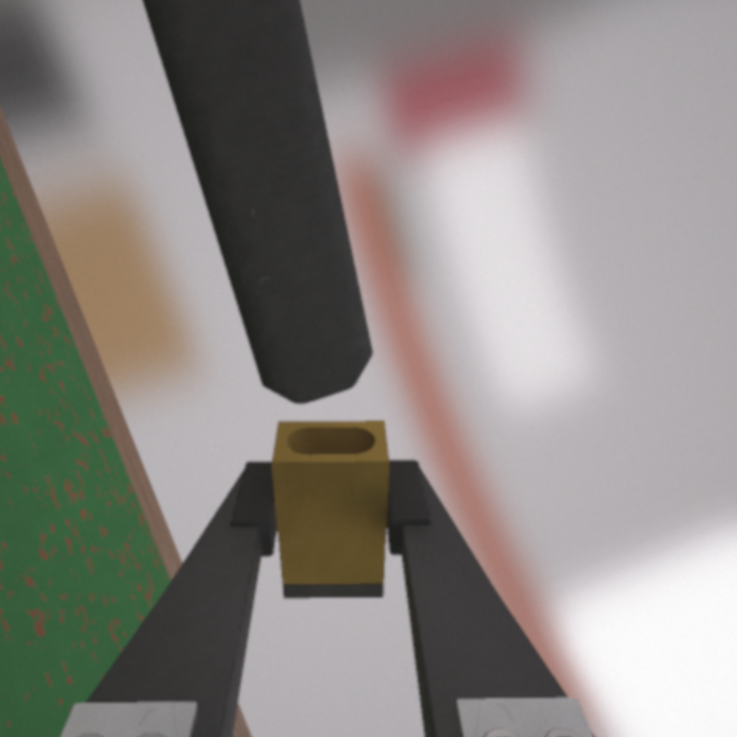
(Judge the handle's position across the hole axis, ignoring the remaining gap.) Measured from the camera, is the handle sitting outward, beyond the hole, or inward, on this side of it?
Inward
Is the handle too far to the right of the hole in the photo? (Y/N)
N
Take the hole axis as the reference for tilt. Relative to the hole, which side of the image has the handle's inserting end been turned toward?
Right
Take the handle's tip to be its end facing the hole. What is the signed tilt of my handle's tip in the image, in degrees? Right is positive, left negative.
12°
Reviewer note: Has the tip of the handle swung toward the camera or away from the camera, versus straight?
The tip has swung 4° toward the camera.
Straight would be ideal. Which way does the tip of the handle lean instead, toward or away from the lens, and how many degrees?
Toward the lens, 4°
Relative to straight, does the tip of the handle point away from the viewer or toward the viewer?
toward
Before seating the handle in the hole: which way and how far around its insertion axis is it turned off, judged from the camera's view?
counterclockwise 16°
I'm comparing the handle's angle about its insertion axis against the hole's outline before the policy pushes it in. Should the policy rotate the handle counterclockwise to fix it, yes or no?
No.
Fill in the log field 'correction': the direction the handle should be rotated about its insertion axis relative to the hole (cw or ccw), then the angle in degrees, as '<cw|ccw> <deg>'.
cw 16
